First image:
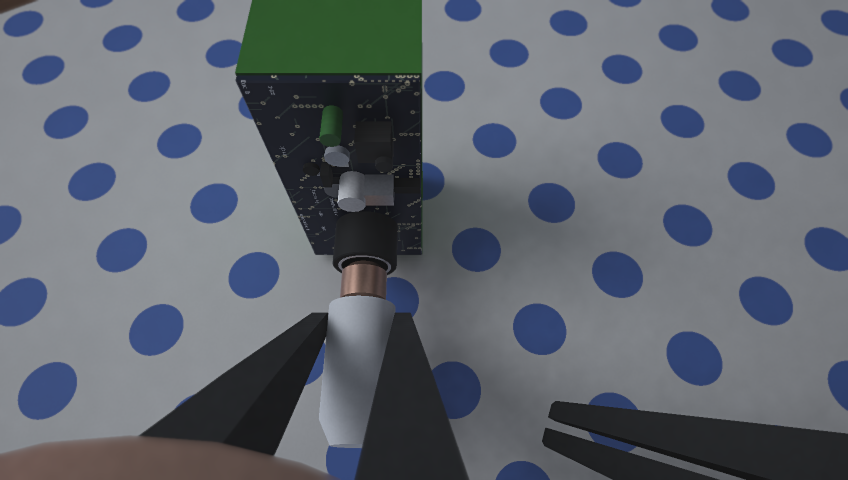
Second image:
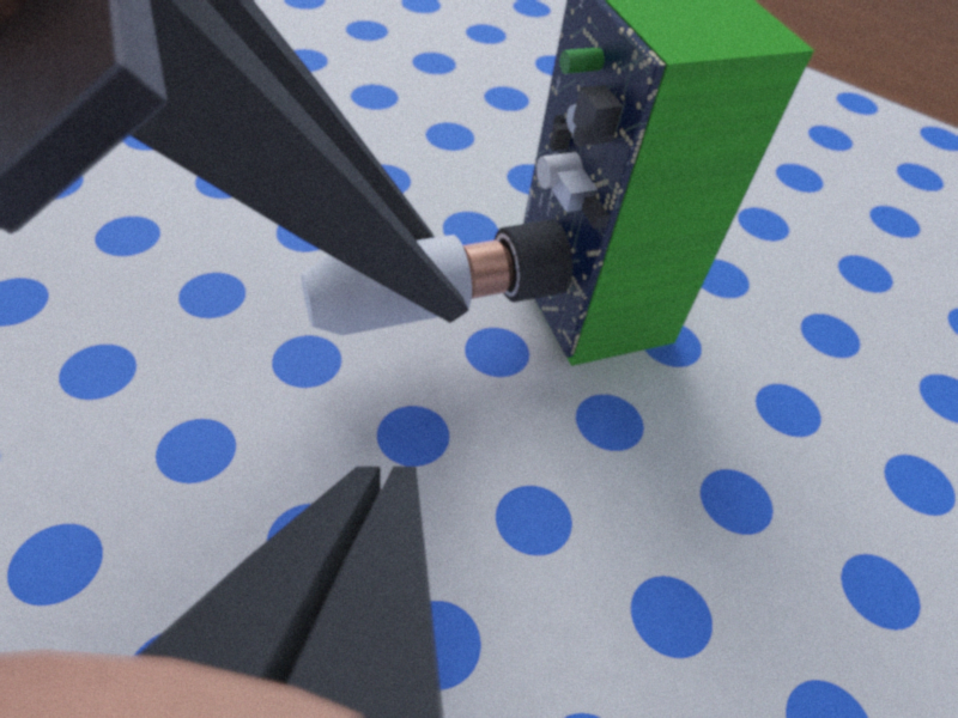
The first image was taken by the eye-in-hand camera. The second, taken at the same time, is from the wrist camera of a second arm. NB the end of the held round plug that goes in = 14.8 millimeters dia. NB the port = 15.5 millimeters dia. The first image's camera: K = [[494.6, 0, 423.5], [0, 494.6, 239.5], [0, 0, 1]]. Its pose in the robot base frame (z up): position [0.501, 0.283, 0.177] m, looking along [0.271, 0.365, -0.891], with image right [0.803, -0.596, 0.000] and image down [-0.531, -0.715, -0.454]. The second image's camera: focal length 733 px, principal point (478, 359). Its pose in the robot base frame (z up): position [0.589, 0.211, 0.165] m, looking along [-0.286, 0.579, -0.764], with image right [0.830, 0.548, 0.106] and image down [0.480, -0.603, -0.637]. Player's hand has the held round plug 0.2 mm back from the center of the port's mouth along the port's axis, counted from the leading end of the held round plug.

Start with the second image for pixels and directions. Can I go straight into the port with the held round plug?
Yes. It's lined up and straight, so slide it straight in.
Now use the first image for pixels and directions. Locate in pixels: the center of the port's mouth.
(364, 266)
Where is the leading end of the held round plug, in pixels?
(364, 267)
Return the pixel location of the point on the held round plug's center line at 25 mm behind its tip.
(360, 341)
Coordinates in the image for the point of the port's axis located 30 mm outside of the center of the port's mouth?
(359, 356)
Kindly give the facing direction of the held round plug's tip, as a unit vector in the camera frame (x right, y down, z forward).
[0.00, -0.89, 0.45]
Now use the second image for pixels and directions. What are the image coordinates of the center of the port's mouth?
(506, 265)
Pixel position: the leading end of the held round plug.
(505, 265)
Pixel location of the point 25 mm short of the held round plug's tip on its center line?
(419, 280)
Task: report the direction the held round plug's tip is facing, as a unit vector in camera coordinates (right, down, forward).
[0.93, -0.20, 0.29]
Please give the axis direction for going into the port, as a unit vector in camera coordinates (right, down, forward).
[0.93, -0.20, 0.29]
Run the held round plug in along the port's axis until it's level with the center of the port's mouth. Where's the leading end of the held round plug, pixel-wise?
(506, 265)
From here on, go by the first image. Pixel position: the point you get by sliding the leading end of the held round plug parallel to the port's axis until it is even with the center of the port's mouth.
(365, 266)
